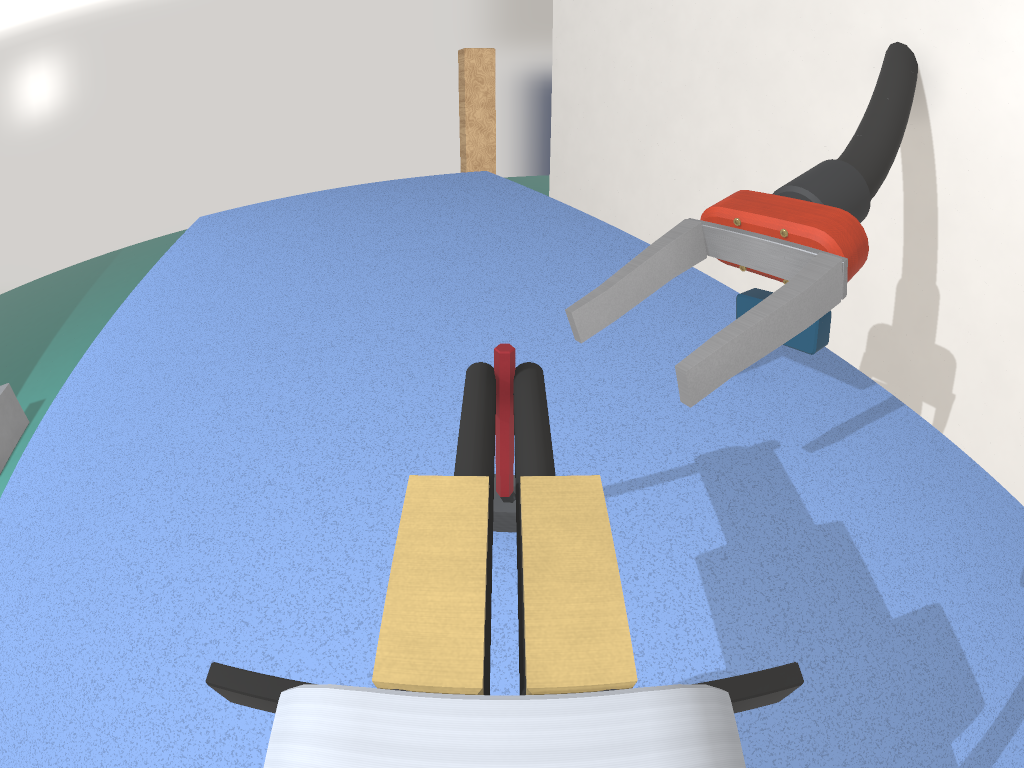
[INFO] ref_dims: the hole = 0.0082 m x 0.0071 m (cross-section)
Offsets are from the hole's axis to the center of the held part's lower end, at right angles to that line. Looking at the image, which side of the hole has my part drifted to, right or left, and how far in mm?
Left, 1.8 mm
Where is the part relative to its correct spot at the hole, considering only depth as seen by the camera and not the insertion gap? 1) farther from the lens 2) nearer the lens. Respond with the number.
1
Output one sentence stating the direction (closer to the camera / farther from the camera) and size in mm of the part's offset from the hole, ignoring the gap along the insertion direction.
The part is 1.4 mm farther from the camera.
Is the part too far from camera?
Yes
